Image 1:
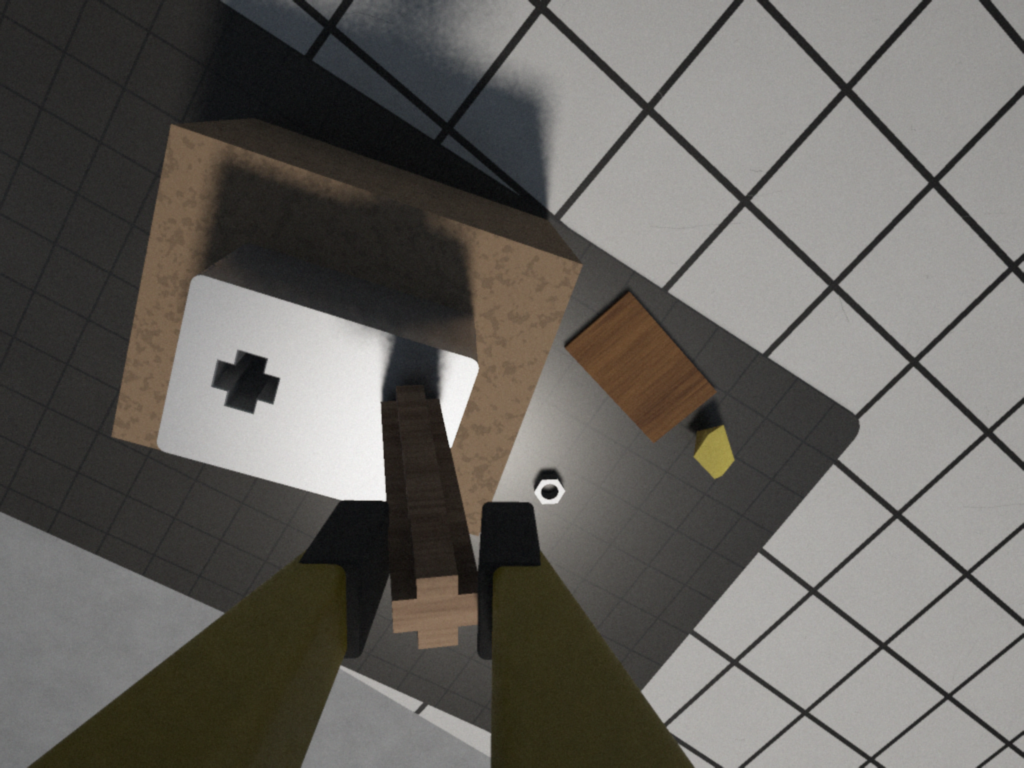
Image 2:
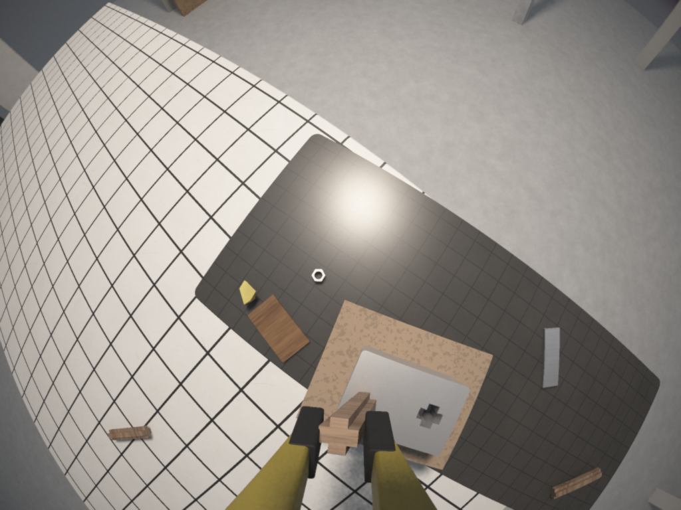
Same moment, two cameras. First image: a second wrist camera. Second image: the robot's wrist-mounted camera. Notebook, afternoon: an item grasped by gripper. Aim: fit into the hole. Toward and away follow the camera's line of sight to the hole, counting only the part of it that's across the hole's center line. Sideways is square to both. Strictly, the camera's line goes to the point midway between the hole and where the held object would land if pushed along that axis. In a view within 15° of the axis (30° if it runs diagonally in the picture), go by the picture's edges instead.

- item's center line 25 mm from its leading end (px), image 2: [357, 411]

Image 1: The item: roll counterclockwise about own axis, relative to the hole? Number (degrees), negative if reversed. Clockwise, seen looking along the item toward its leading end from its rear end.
+18
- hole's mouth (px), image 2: [429, 416]
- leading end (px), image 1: [410, 412]
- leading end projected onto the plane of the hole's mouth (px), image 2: [363, 403]
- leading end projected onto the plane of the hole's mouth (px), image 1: [410, 408]
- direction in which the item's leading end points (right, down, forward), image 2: [0.20, 0.28, 0.94]
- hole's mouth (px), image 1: [245, 382]
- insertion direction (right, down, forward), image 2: [0.09, 0.20, 0.97]

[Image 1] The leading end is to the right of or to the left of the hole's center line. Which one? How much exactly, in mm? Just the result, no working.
right, 42.1 mm

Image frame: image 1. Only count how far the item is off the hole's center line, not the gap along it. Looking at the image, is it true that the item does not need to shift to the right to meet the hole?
Yes
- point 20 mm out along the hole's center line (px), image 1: [223, 411]

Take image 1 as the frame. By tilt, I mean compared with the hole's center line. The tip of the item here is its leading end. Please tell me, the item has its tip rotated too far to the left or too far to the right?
Too far to the left.

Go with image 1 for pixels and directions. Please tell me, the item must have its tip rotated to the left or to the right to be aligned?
To the right.
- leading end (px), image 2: [363, 404]
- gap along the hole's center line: 2.3 mm
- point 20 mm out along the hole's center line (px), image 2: [436, 426]
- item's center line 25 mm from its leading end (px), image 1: [416, 459]

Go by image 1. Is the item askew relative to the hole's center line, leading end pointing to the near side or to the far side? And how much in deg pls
near side, 1 deg
